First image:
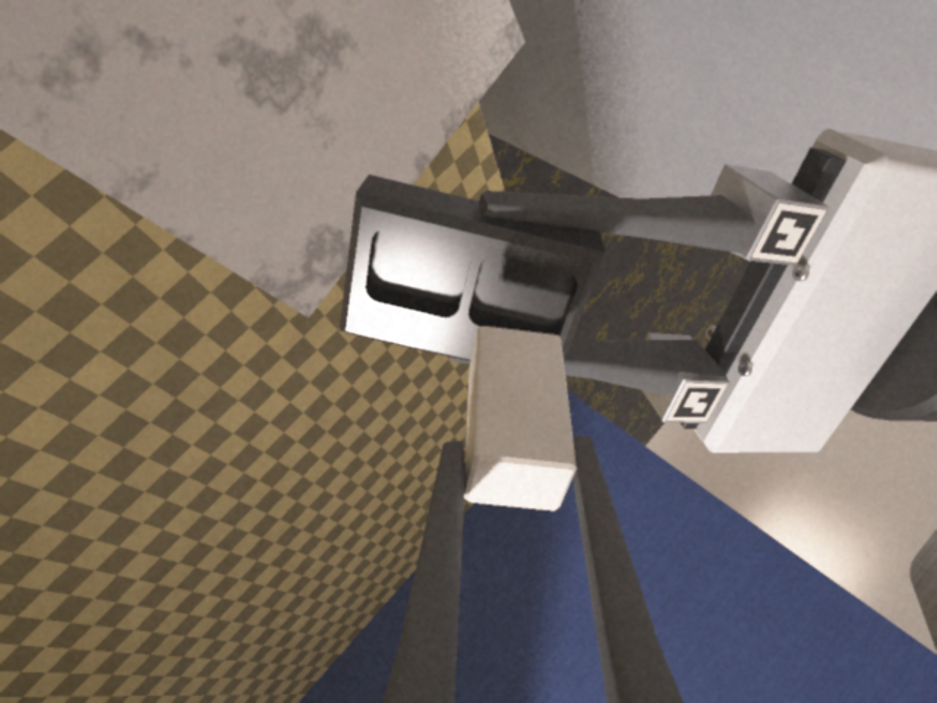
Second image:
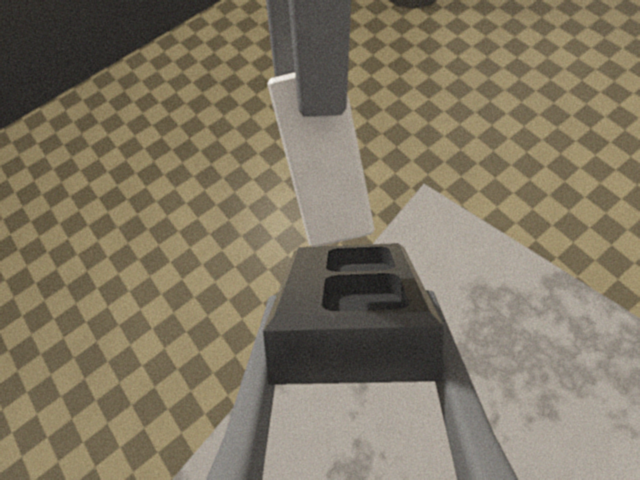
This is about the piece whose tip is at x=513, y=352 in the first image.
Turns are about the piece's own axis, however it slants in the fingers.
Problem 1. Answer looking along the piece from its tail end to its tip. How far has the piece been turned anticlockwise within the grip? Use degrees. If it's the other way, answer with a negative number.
-13
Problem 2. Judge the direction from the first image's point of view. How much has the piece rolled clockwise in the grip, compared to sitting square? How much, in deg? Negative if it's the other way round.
13
